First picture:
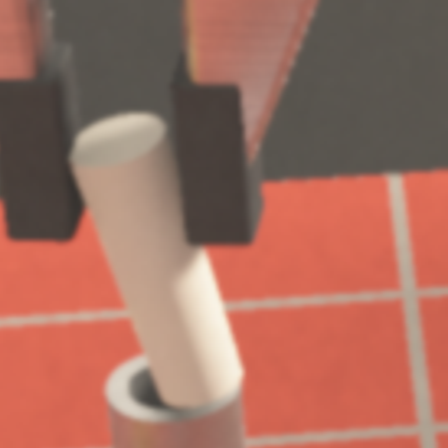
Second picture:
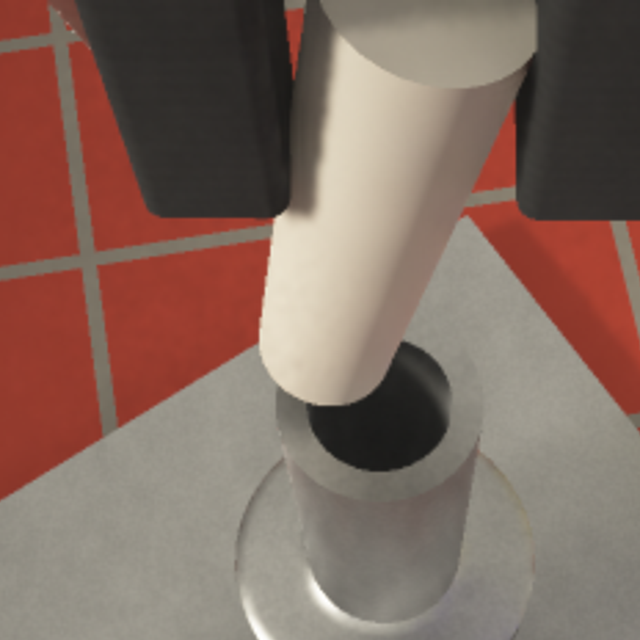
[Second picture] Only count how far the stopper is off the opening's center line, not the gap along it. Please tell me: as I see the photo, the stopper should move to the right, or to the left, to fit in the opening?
To the right
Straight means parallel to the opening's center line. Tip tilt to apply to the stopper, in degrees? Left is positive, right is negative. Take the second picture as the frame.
-12°
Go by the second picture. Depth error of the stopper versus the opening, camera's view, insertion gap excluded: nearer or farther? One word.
farther
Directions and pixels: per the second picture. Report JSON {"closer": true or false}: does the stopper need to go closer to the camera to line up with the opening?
{"closer": true}
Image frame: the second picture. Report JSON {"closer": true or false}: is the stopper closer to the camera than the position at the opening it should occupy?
{"closer": false}
